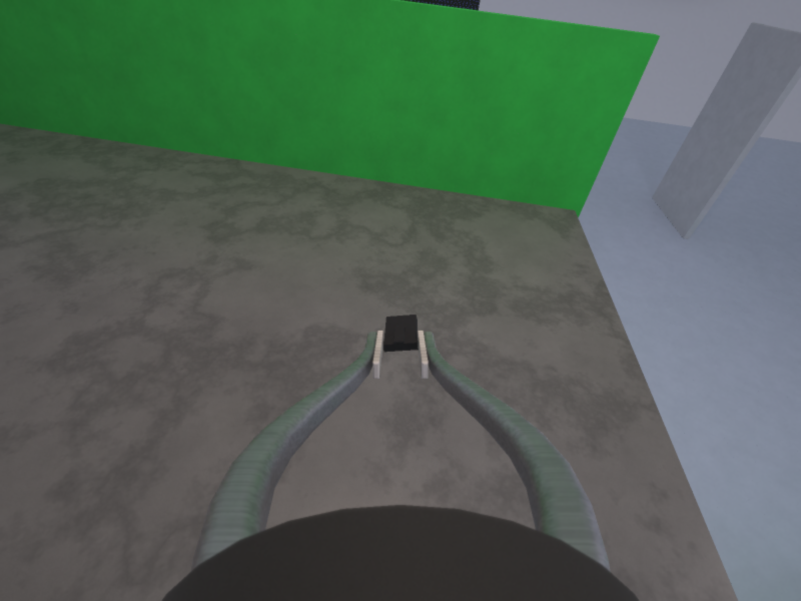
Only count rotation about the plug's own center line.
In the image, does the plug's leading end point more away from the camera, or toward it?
away
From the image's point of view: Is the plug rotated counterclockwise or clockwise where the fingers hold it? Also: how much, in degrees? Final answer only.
counterclockwise, 10°
